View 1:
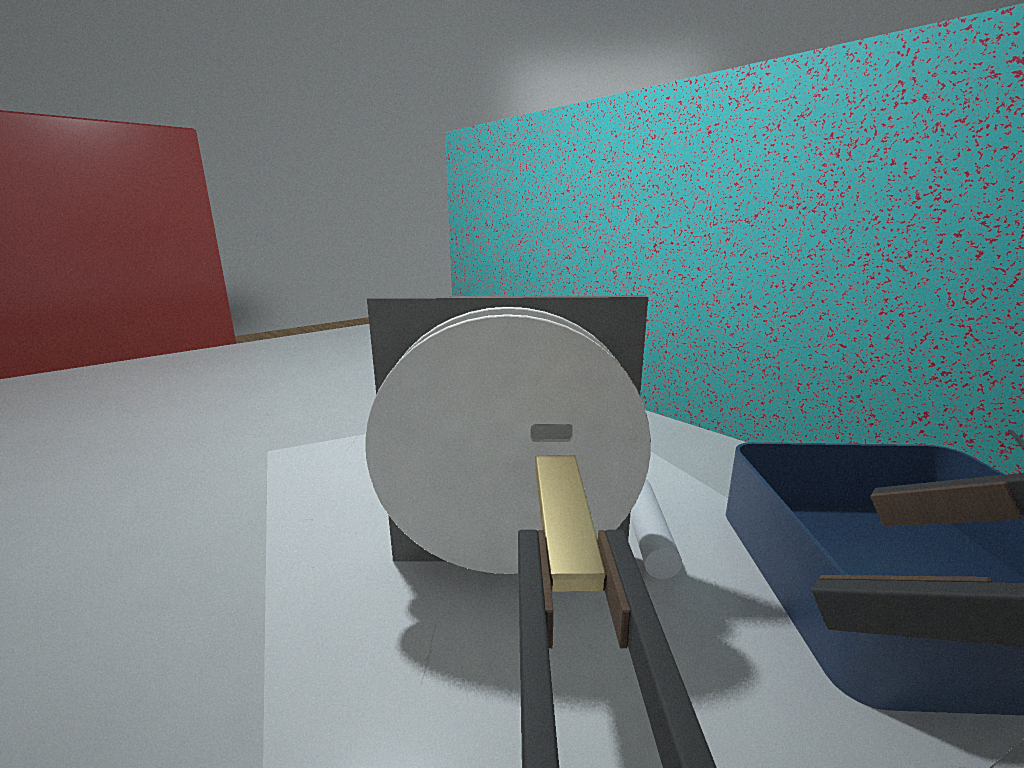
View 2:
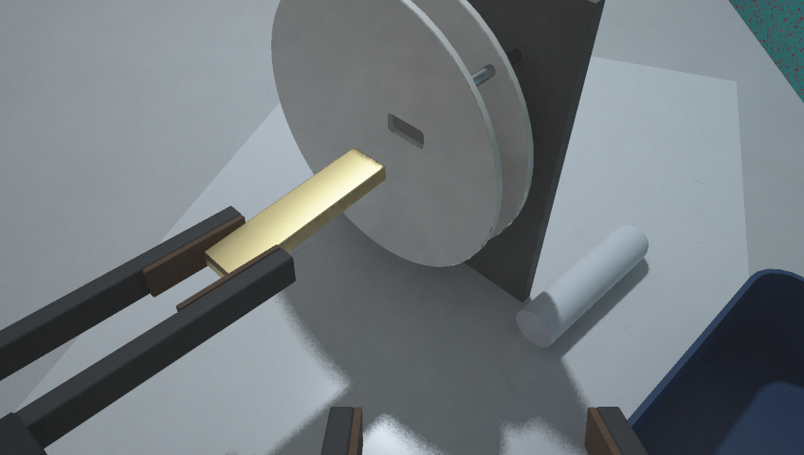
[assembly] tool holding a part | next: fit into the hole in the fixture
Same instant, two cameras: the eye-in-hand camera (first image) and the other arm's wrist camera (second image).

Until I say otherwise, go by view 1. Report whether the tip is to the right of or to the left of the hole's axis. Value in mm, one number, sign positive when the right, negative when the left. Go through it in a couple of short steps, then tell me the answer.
Tip at (555, 460), hole at (551, 433)
Gap along the axis ≈ 20.2 mm
Pushed straight in, it lands at (551, 441)
Its miss has a component of 1.7 px to the left
Scale that way ≈ 2.01 px/mm
Offset = 1.7 / 2.01 = 0.8 mm
So: -0.8

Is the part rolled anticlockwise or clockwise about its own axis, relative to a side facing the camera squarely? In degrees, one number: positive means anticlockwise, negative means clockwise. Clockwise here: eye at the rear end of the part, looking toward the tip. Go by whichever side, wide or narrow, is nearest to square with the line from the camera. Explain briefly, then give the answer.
Across its tip, its midline runs from (537, 460) to (572, 460)
Square to the camera, that would run from (537, 463) to (572, 457)
So it's rolled about 11° clockwise
So: -11

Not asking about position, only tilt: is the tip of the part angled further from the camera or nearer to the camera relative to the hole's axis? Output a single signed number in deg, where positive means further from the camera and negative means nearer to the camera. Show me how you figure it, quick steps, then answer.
If it were straight, the part would be seen about 28° from end-on
It's seen about 31° from end-on
Its rear end leans 31 - 28 = 3° further from the camera, so its tip points nearer to the camera
So: -3

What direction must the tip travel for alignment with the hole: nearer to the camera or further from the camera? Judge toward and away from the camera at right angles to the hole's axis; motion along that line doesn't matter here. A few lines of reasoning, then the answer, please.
View 1: tip at (555, 460), hole at (551, 433)
View 2: tip at (371, 162), hole at (405, 131)
Let g be the gap along the axis, d the offset away from view 1's camera, and s the offset to the right in view 1
s ≈ -0.8 mm
In view 1 it looks 12.7 mm out along the axis: 0.42 g + 0.91 d = 12.7
In view 2 it looks 18.5 mm out along the axis: 0.81 g + 0.35 d - 0.46 s = 18.5
Solving: g = 20.4 mm, d = 4.5 mm
So: Nearer
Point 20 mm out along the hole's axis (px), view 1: (555, 451)
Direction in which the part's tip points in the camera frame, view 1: [-0.02, -0.38, 0.93]
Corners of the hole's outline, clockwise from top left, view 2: (387, 111), (424, 132), (423, 151), (388, 130)
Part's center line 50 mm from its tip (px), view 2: (276, 230)
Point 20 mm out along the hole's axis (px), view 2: (371, 152)
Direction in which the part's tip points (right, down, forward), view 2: [0.68, -0.56, 0.47]
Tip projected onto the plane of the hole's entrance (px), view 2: (405, 140)
